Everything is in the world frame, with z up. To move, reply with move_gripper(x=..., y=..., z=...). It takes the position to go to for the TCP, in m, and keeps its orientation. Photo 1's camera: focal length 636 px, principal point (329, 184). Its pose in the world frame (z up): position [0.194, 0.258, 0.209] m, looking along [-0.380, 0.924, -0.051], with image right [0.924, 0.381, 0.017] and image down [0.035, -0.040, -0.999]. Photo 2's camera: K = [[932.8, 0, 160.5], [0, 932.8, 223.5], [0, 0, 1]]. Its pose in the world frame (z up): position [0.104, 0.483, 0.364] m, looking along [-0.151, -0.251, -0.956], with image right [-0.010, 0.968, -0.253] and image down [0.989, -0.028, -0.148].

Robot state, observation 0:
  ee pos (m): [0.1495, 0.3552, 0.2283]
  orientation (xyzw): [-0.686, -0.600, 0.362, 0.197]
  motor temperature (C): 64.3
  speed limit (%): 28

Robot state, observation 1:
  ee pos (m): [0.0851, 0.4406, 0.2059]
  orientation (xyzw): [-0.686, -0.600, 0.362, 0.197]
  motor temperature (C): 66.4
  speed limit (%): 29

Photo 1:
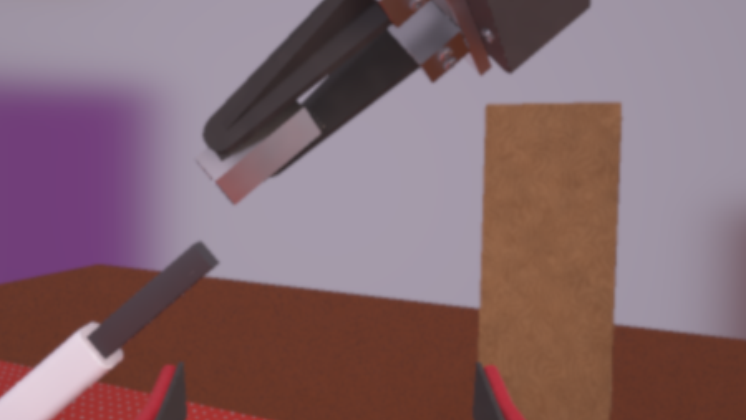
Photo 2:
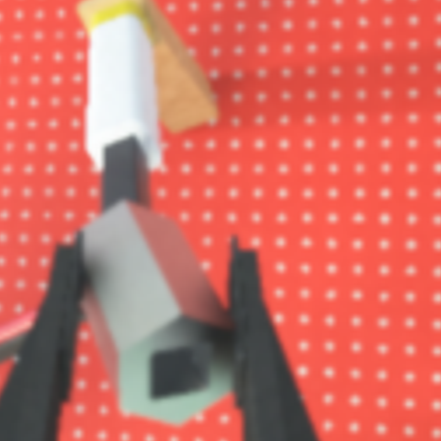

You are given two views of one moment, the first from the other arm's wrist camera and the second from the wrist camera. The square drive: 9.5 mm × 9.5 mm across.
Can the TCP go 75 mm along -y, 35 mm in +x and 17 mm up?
move_gripper(x=0.1201, y=0.3656, z=0.2229)
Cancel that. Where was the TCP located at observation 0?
[0.1495, 0.3552, 0.2283]
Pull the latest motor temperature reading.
66.4 C
